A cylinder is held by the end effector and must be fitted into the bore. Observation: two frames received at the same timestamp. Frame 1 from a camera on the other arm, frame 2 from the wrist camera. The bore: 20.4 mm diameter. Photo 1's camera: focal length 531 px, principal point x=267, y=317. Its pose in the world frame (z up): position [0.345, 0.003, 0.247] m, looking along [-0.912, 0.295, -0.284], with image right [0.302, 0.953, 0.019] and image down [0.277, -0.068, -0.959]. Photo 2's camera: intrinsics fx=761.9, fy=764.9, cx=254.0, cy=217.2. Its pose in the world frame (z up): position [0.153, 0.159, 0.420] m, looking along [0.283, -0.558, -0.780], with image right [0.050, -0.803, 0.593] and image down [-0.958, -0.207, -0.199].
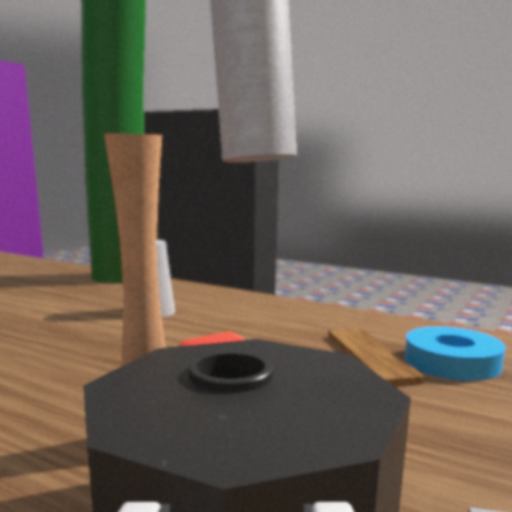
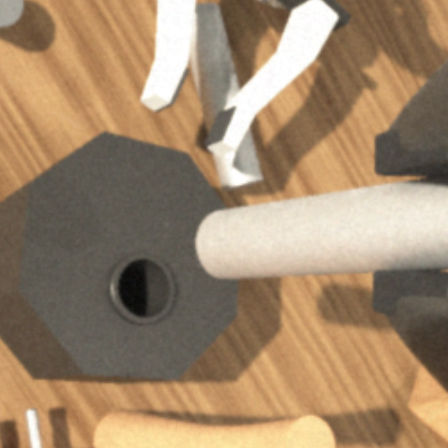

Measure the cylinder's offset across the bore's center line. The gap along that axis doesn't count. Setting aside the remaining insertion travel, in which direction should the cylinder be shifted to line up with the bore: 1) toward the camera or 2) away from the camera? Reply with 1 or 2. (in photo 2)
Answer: 2
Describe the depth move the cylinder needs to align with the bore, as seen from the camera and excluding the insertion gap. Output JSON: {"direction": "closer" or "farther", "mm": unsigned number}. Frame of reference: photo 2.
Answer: {"direction": "farther", "mm": 5}
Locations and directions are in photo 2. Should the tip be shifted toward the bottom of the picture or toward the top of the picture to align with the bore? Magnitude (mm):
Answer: 6 mm down
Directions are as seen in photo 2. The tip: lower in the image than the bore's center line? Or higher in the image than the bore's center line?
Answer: higher
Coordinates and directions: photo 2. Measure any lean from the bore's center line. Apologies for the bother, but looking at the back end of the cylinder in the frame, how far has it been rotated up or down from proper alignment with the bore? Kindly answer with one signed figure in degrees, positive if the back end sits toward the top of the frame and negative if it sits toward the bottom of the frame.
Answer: -7°
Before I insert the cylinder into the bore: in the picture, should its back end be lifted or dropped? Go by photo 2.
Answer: Lifted
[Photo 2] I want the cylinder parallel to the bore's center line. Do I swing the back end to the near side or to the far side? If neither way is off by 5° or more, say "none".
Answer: none
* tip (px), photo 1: x=259, y=158
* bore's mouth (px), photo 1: x=231, y=365
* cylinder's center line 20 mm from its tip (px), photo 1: x=254, y=76
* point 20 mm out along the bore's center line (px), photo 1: x=230, y=299
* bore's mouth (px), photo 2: x=144, y=288
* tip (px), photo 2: x=224, y=244
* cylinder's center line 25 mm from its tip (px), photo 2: x=283, y=238
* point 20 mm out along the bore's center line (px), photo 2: x=174, y=280
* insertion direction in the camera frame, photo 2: [-0.59, 0.20, 0.78]
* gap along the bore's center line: 59 mm
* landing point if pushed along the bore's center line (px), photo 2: x=127, y=274
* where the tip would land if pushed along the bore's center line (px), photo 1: x=256, y=367
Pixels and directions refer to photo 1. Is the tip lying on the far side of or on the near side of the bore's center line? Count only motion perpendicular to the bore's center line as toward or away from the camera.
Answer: near side
